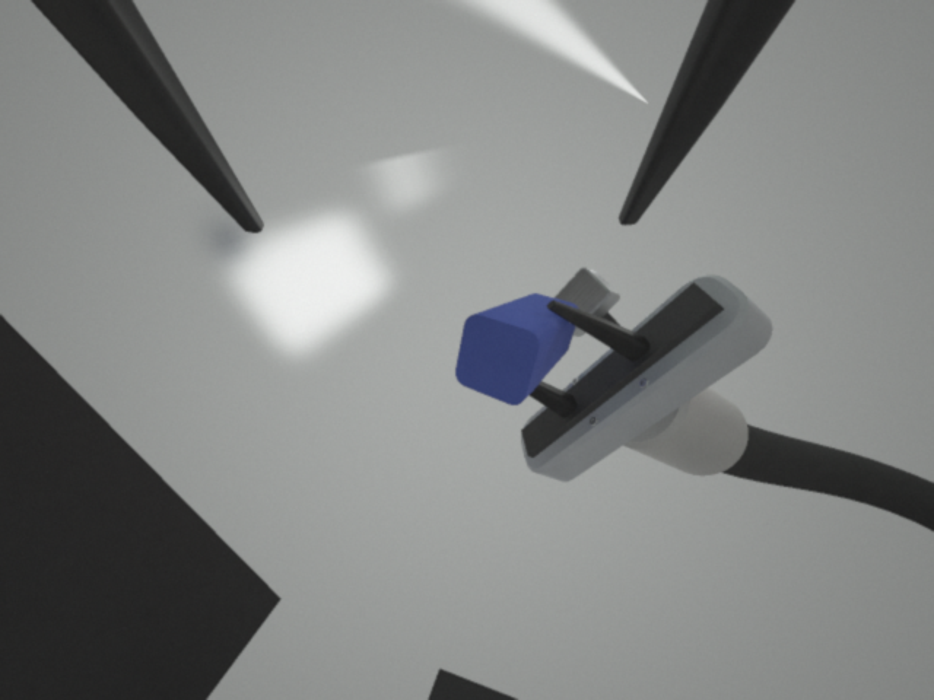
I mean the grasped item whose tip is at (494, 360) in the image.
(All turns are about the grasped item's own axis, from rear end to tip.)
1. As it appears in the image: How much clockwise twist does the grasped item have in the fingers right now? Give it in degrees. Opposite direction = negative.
-28

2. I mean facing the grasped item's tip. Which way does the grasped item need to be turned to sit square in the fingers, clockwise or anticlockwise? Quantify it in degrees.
28° clockwise
